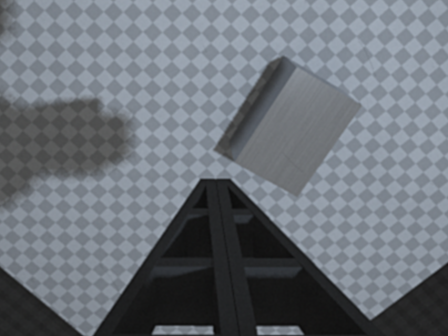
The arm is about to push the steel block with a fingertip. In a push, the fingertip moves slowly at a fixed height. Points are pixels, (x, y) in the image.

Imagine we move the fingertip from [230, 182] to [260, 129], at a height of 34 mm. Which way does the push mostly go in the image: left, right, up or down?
up

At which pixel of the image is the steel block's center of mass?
[290, 124]

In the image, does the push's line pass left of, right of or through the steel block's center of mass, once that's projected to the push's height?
Left of it

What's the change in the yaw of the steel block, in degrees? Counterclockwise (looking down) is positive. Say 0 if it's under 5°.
-26
